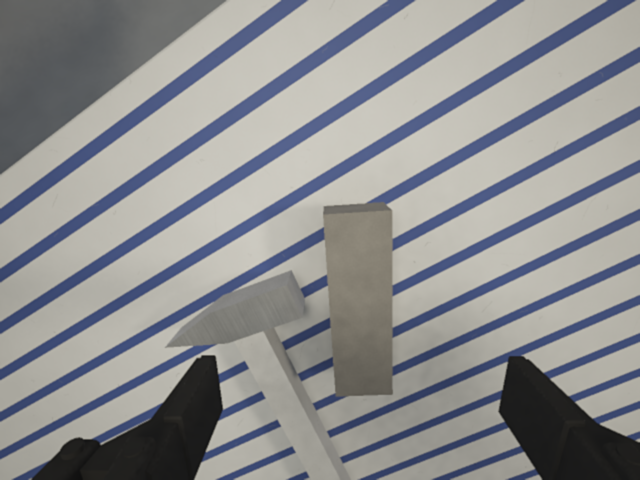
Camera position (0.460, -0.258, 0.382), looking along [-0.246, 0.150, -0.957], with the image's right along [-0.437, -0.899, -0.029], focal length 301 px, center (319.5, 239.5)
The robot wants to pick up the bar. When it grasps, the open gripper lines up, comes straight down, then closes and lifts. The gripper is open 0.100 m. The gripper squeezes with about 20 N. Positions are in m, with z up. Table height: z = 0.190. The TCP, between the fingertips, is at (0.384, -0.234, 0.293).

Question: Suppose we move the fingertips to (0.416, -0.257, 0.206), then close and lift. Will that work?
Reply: Yes

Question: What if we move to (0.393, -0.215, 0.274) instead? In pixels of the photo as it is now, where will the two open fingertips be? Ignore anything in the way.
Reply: (187, 345) and (424, 346)

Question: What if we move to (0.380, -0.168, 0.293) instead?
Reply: (83, 446) and (335, 449)

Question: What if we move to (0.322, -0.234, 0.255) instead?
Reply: (304, 415) and (495, 417)

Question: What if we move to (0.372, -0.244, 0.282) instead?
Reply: (266, 375) and (520, 377)

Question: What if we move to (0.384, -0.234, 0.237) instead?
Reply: (256, 304) and (443, 304)

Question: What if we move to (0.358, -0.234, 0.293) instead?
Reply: (255, 433) and (522, 436)

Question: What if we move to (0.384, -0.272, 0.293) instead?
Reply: (315, 344) and (617, 344)

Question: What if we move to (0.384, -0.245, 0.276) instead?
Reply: (257, 342) and (505, 342)
